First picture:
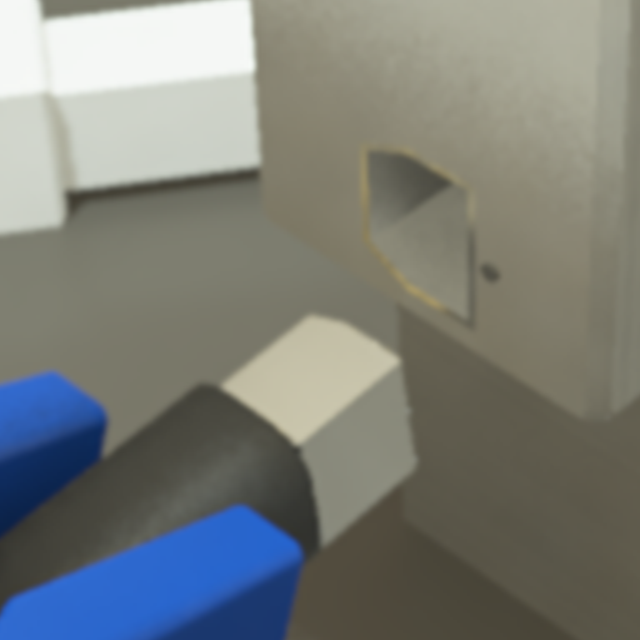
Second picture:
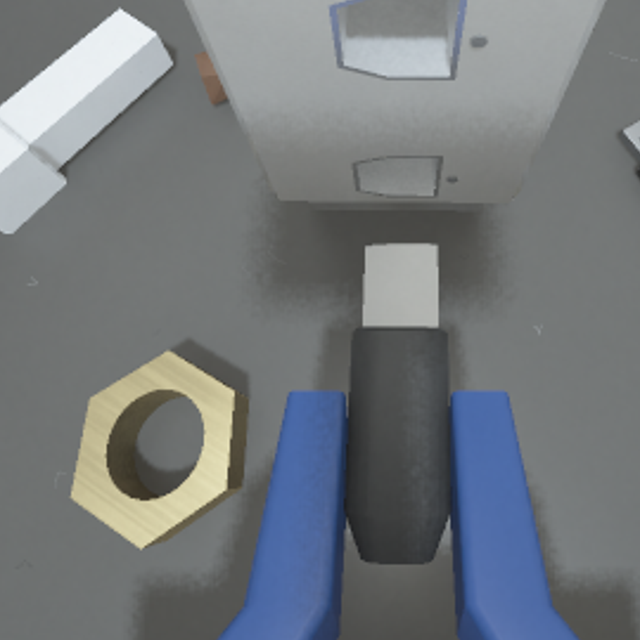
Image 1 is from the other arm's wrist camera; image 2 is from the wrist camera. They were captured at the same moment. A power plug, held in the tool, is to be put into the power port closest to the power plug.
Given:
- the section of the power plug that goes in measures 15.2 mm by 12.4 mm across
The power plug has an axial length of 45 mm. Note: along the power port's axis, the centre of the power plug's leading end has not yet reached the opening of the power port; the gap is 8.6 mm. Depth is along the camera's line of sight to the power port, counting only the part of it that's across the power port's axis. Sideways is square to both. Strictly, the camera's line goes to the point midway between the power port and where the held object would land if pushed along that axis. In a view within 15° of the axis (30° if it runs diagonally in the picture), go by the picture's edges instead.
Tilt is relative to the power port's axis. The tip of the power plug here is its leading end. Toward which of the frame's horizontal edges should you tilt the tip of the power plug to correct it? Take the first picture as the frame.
Toward the bottom edge
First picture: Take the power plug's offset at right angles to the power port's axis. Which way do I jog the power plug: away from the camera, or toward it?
toward
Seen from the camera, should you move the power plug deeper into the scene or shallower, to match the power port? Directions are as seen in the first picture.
Shallower
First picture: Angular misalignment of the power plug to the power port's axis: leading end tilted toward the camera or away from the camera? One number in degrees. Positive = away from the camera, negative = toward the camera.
-5
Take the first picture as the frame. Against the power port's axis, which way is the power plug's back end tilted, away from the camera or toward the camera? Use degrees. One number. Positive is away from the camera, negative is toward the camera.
+5
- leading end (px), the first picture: [363, 382]
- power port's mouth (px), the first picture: [418, 226]
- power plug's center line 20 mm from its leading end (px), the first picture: [209, 509]
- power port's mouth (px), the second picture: [397, 177]
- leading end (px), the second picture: [401, 251]
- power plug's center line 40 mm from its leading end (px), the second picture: [397, 517]
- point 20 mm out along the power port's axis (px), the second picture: [395, 299]
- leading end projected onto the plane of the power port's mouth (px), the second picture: [401, 206]
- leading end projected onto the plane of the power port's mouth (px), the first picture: [426, 337]
